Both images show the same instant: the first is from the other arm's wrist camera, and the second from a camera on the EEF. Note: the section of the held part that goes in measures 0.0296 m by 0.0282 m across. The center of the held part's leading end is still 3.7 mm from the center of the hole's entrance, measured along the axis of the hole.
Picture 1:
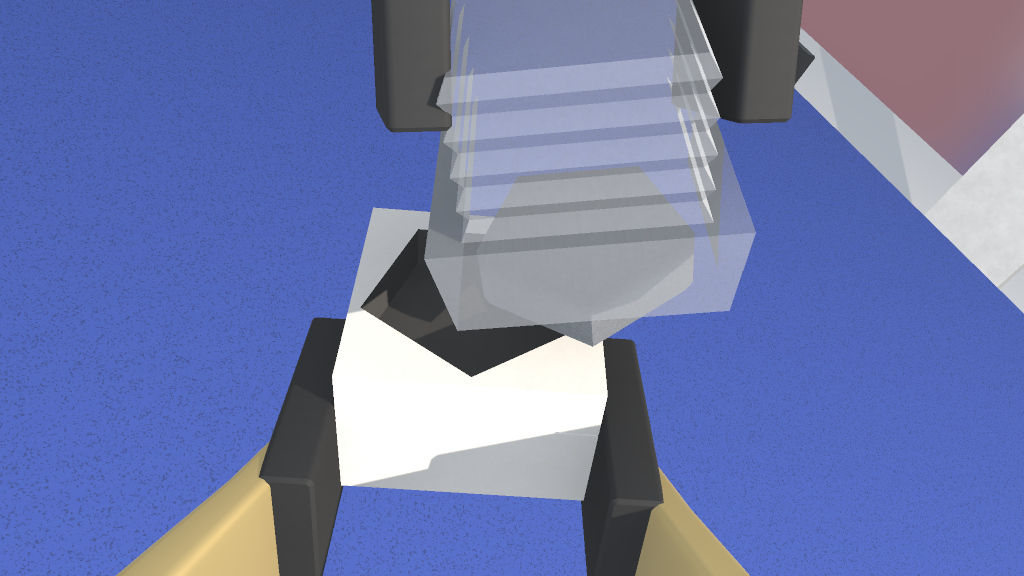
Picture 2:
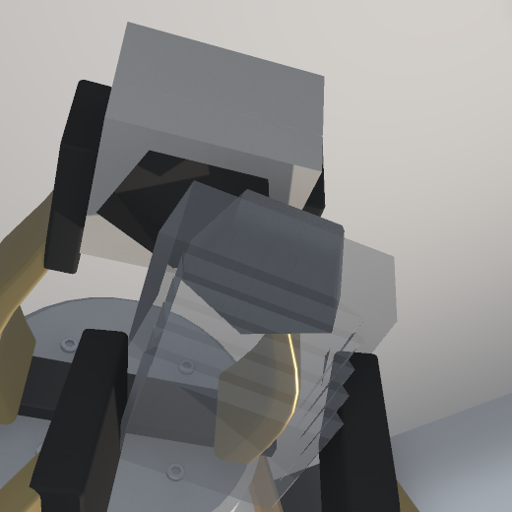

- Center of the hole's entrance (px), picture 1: (477, 291)
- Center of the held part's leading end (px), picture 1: (586, 276)
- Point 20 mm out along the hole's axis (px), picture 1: (485, 178)
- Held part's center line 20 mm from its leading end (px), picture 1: (578, 161)
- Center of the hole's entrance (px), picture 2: (191, 215)
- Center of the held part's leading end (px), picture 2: (275, 247)
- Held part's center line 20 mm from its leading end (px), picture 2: (248, 336)
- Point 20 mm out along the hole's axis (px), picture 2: (179, 307)
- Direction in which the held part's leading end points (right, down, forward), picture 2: [0.22, -0.77, 0.60]
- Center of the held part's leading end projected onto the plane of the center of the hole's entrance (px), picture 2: (276, 231)
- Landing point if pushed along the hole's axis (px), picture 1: (582, 294)

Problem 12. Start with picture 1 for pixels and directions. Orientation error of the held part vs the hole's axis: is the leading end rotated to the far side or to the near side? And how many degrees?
1 deg to the far side

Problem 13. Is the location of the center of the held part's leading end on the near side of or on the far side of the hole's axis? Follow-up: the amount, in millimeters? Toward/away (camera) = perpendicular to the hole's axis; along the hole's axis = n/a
2 mm to the far side

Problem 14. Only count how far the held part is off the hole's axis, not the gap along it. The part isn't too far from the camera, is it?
Yes, it is.

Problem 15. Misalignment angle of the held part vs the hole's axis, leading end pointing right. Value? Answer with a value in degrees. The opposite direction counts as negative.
11

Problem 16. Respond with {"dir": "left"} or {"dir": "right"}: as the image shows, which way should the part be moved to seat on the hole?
{"dir": "left"}

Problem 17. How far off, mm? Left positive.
-16 mm
